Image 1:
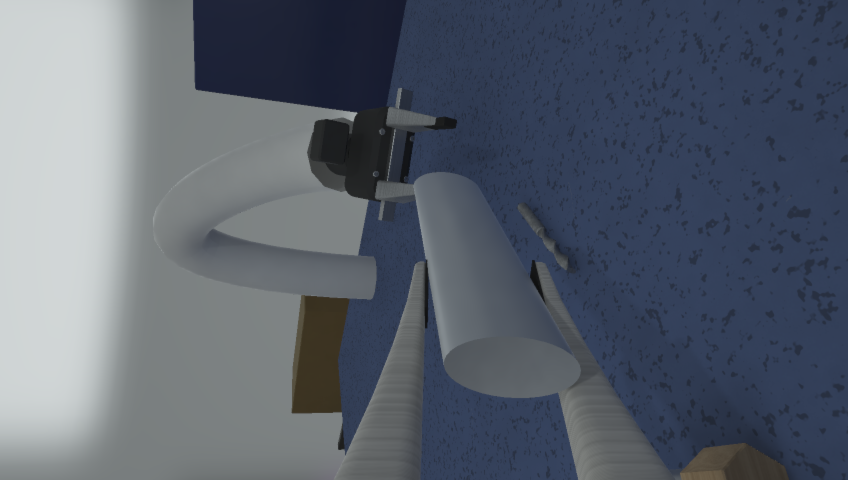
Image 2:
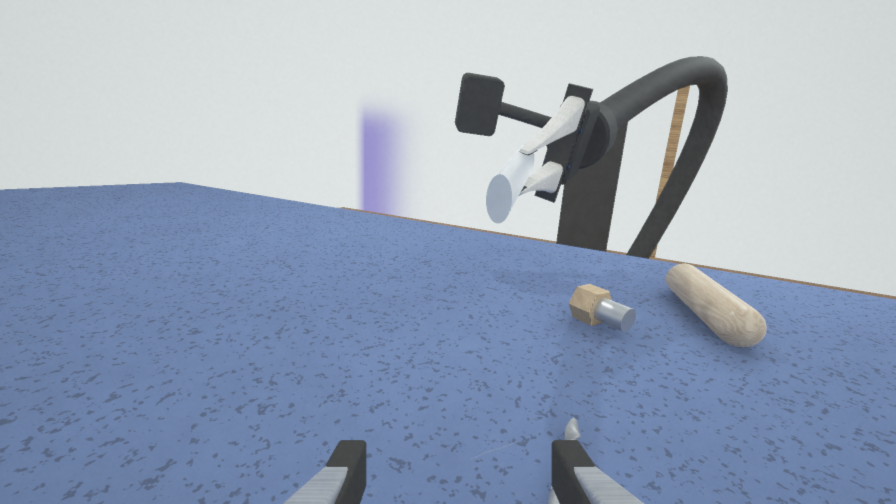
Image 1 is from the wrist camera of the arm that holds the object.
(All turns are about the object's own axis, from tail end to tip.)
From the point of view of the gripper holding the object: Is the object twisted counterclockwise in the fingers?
no
